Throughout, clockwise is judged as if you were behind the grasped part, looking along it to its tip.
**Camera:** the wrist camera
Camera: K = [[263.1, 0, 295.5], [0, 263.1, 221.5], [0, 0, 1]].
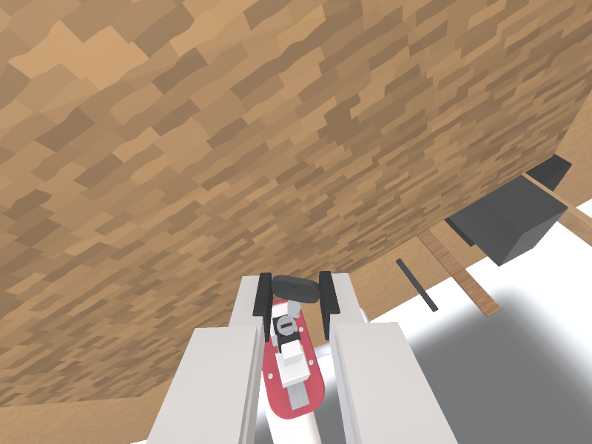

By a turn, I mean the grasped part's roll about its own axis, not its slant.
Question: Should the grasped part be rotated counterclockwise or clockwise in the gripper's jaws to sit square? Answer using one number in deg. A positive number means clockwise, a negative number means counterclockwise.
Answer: -12
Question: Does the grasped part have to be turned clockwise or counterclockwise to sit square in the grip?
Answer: counterclockwise
